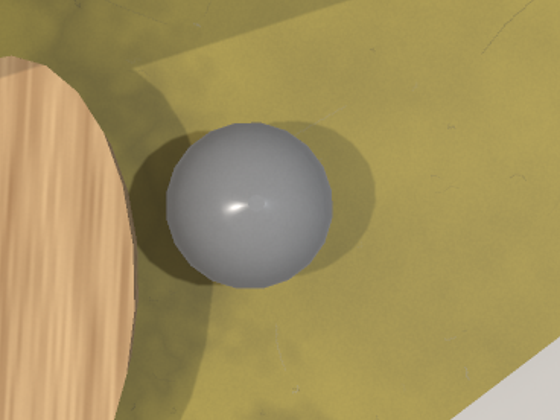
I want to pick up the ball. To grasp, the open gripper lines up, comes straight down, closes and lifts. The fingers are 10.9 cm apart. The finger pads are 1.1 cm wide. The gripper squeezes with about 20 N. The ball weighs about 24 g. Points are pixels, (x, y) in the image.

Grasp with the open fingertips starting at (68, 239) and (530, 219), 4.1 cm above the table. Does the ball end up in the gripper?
No
